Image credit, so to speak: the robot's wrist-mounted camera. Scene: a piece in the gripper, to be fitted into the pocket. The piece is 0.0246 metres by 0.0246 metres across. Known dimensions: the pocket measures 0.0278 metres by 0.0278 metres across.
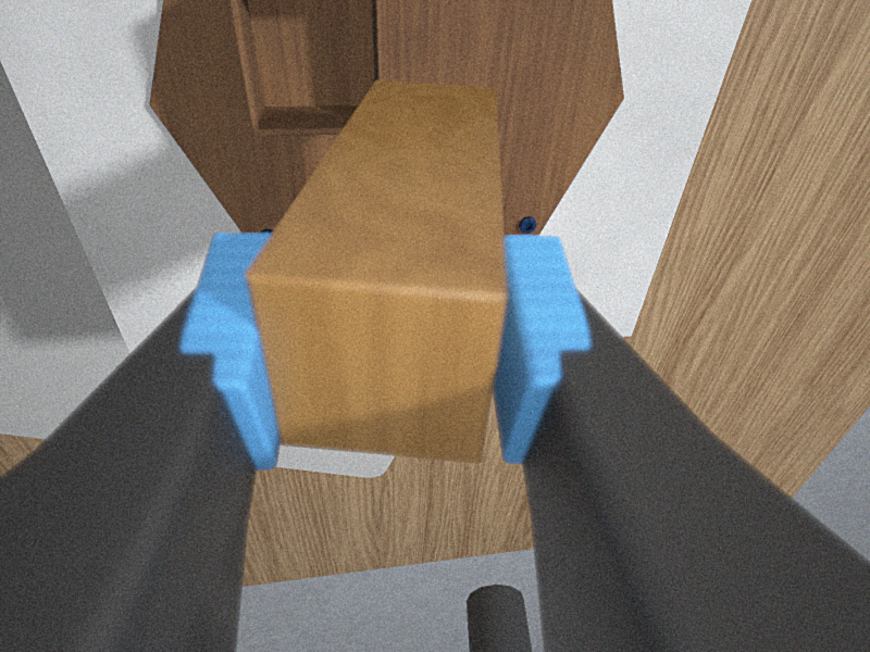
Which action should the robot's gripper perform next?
Tilt the piece's back end 13° right and 5° away from the camera, pivoting on its tip. Move the piece 0.021 m left and 0.018 m towards the camera. Then slide it straight in.
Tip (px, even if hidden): (433, 143)
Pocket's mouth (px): (314, 63)
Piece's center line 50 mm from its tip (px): (406, 258)
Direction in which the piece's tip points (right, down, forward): [0.08, -0.61, 0.79]
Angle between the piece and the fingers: 15°

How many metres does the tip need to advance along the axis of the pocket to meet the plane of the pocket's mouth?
Hard to tell when looking along the axis: roughly 0.010 to 0.024 m. A look from the side would help.
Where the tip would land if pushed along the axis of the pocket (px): (424, 122)
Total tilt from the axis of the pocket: 14°
